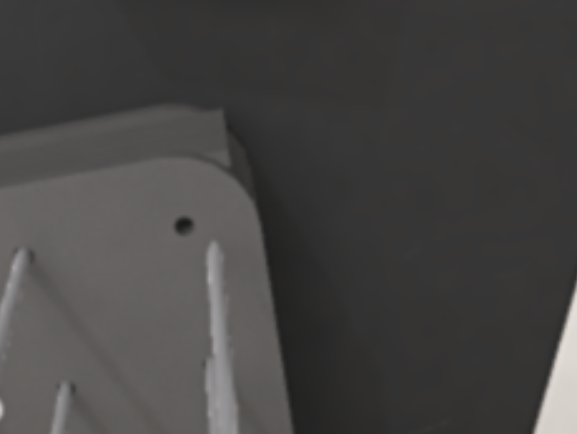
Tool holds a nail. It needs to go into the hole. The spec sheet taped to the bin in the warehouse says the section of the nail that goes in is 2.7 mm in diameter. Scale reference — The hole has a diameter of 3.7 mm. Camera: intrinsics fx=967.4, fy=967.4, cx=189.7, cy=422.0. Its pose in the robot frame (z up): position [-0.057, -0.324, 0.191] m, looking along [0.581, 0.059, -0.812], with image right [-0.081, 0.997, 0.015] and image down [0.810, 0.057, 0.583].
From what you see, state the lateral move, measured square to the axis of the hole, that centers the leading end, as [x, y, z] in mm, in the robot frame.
[1.1, -4.9, 0.0]
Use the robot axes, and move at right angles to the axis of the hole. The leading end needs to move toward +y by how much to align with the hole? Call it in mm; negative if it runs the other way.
-4.9
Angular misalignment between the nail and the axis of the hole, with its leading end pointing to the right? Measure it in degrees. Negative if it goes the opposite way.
0
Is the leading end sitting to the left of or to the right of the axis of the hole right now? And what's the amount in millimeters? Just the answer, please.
5.0 mm right
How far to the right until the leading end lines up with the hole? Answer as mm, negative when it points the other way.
-5.0
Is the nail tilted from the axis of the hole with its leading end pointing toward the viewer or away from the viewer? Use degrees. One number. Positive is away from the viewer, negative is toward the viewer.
-7
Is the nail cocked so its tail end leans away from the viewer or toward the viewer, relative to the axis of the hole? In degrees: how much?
7° away
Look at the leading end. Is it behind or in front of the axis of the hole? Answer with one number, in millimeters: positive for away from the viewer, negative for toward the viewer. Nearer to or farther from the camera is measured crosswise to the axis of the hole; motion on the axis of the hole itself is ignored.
-0.4
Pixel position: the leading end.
[213, 241]
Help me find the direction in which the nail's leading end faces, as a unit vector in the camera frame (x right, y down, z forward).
[-0.03, -0.68, 0.73]
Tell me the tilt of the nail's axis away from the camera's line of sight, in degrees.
33
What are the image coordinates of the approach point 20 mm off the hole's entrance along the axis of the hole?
[185, 277]
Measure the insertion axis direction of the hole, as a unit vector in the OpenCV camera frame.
[-0.01, -0.58, 0.81]
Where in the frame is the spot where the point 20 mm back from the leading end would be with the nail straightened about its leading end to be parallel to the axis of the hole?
[218, 296]
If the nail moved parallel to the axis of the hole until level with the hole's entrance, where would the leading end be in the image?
[212, 222]
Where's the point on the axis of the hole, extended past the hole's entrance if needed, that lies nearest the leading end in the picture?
[184, 245]
